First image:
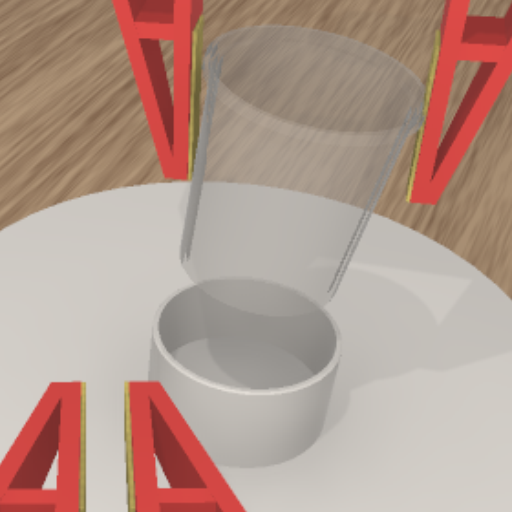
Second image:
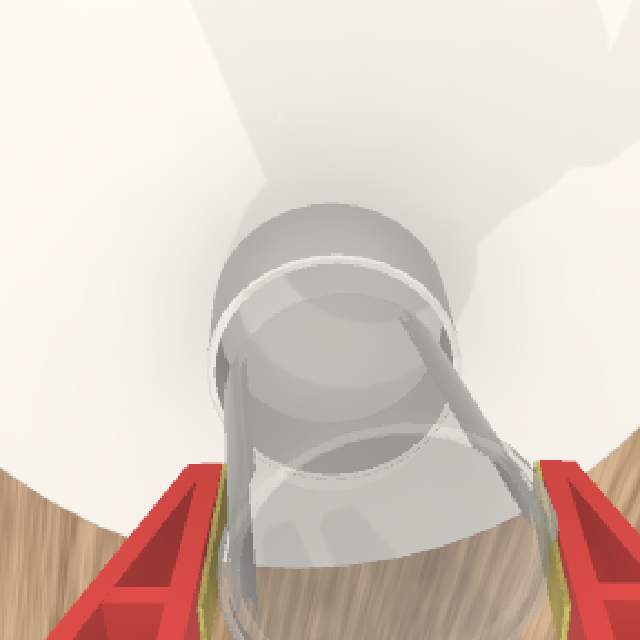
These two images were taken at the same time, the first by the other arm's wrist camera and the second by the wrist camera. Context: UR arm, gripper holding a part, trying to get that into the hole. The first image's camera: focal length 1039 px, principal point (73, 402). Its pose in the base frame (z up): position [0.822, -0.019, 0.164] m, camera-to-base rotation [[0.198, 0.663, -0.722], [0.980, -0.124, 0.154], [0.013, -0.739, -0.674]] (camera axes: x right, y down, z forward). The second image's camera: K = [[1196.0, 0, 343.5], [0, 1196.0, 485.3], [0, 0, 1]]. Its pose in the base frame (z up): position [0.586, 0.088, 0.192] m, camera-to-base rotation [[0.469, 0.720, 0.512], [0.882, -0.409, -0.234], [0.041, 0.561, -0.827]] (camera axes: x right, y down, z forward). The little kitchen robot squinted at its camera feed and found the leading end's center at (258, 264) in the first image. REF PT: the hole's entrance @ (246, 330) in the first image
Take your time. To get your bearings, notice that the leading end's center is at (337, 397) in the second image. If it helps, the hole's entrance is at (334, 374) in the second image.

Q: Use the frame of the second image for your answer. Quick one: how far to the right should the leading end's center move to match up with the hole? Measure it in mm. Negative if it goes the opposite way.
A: -0.3

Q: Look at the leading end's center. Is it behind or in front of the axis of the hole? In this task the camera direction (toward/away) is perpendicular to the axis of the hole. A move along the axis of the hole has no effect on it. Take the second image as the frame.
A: in front

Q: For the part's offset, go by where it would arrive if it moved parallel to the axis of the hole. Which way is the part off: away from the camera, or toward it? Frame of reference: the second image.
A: toward

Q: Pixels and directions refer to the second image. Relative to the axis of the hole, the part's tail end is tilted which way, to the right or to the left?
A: right

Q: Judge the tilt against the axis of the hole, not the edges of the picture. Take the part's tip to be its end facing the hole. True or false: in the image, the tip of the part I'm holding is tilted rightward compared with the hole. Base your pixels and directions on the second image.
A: False

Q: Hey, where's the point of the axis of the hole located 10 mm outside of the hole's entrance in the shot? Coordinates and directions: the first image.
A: (253, 291)

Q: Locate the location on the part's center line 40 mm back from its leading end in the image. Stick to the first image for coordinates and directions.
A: (316, 77)

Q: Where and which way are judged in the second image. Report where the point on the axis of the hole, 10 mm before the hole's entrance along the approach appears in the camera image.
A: (336, 408)

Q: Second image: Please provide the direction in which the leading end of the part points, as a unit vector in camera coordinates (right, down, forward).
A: [-0.15, -0.55, 0.82]

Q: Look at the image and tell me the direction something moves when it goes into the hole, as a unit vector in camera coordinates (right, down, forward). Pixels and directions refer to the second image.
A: [-0.04, -0.56, 0.83]

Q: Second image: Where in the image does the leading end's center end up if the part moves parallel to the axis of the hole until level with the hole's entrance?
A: (334, 352)

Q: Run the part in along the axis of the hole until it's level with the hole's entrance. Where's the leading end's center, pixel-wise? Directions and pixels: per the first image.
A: (250, 319)
